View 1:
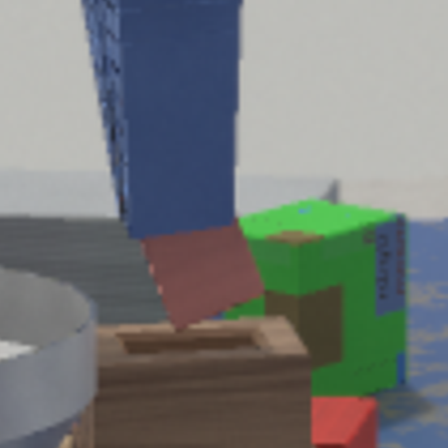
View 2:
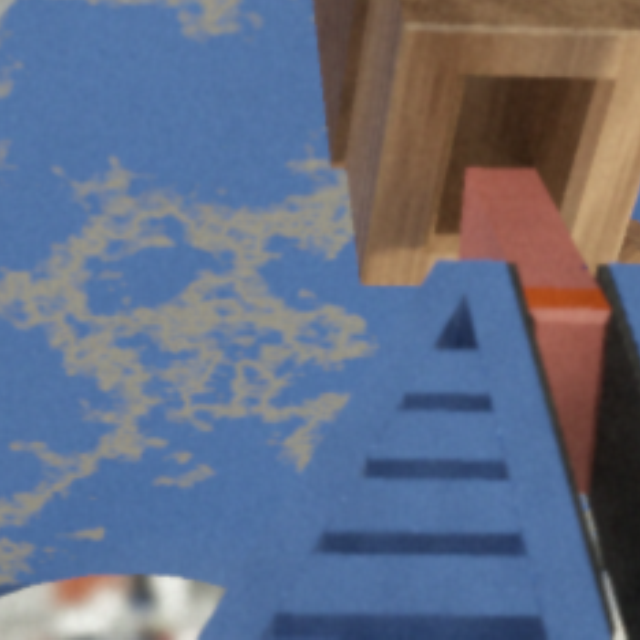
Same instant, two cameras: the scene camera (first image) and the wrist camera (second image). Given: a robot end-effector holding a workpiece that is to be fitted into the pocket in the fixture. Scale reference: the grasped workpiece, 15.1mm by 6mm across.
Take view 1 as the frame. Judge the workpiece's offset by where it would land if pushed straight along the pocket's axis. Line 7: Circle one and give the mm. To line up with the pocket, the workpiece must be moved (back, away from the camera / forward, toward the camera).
Back, away from the camera, 1.8 mm

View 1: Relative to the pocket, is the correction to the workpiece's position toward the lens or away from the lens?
Away from the lens

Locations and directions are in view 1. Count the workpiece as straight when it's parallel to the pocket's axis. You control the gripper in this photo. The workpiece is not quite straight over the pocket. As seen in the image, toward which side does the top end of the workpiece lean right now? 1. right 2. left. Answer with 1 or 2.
2

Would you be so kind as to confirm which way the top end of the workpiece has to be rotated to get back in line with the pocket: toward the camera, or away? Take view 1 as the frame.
Away

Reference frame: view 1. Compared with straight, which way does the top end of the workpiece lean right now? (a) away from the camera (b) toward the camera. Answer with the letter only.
b

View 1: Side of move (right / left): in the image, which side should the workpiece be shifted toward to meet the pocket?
Left
